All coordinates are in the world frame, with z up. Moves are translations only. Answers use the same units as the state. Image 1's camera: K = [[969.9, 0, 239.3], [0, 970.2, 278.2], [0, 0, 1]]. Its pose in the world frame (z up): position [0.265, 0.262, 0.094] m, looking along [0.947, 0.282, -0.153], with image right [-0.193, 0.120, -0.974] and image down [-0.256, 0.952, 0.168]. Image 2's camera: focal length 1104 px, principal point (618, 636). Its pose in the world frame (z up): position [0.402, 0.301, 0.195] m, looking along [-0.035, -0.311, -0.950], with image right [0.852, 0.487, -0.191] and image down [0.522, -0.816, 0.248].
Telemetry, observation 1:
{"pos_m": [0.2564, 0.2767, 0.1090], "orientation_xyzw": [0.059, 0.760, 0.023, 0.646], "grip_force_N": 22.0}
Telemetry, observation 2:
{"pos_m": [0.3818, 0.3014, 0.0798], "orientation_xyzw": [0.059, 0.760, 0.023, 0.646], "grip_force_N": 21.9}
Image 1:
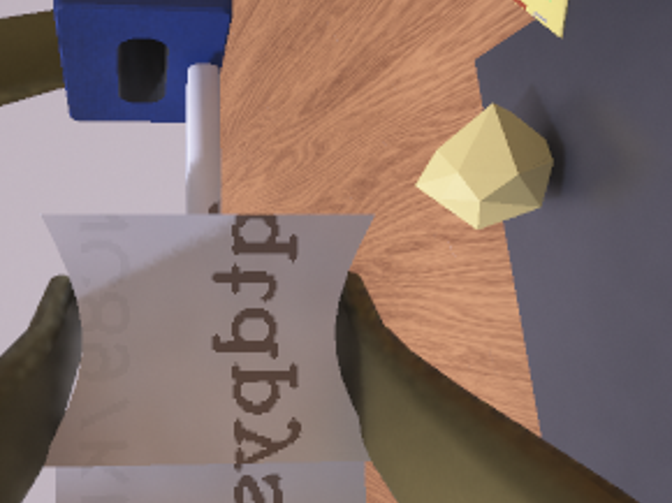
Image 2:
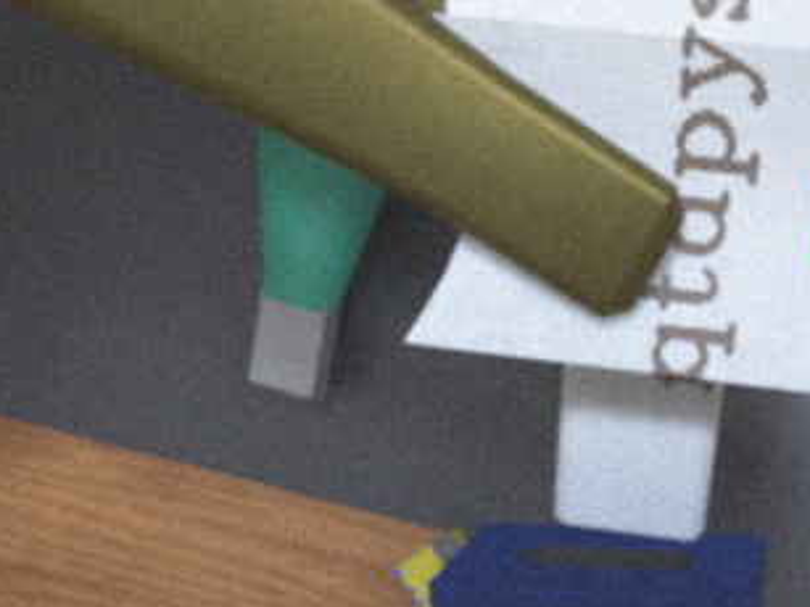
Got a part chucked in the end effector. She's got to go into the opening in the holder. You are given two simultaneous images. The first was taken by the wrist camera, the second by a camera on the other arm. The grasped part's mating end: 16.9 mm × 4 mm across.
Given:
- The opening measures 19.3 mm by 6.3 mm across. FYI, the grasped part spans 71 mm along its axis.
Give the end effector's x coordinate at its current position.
0.3818 m

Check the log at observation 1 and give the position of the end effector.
[0.2564, 0.2767, 0.1090]

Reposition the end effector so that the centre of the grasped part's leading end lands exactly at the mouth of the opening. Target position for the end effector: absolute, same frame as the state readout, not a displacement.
[0.3820, 0.2989, 0.0873]
